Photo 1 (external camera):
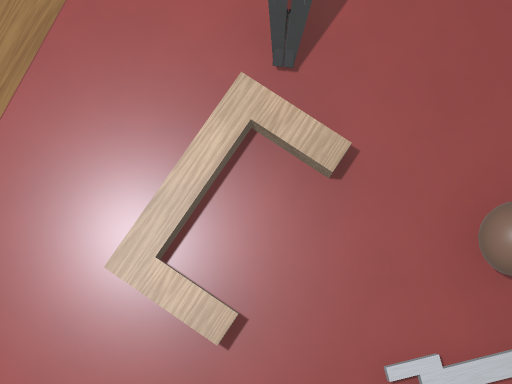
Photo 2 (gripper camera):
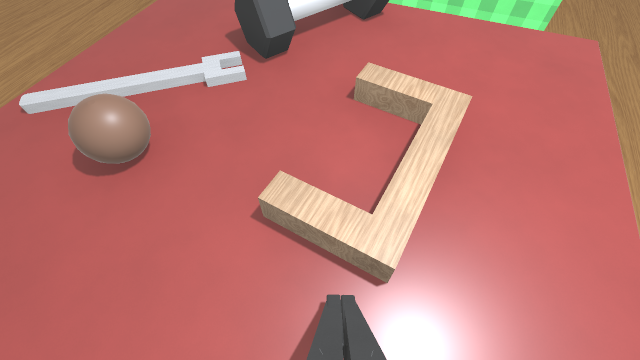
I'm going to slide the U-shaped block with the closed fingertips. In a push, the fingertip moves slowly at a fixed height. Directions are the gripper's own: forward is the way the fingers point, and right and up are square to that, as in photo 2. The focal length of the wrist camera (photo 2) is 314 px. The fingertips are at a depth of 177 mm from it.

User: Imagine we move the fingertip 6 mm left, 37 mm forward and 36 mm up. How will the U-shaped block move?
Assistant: It slides, and turns clockwise by about 5° (seen from above).
